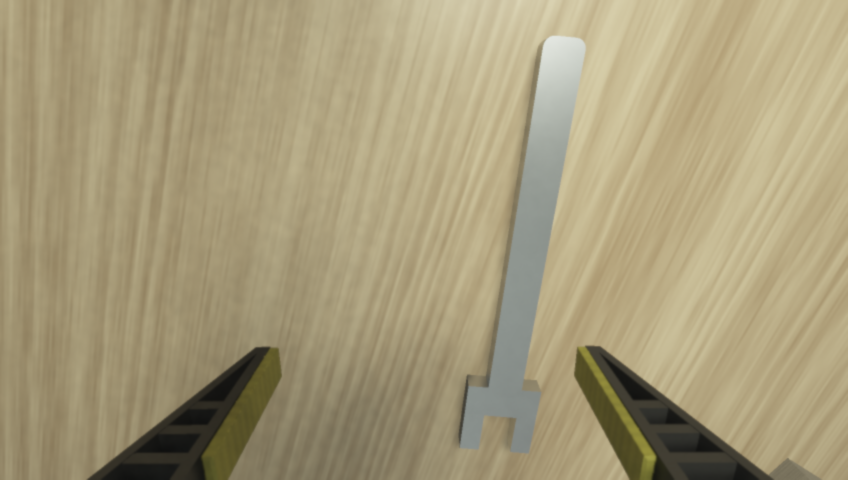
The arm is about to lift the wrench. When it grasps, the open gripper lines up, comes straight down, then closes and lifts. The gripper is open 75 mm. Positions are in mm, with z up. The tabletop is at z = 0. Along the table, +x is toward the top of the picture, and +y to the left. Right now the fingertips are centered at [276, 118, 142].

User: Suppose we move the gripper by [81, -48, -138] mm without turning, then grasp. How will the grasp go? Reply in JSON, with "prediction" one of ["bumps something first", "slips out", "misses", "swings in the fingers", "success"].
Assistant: {"prediction": "swings in the fingers"}

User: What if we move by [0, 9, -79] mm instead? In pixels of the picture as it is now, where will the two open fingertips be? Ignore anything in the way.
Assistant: [317, 256] and [493, 256]

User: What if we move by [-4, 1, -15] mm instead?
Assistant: [293, 344] and [552, 343]

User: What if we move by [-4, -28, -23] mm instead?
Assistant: [395, 331] and [639, 331]

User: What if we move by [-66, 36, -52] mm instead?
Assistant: [248, 428] and [429, 427]
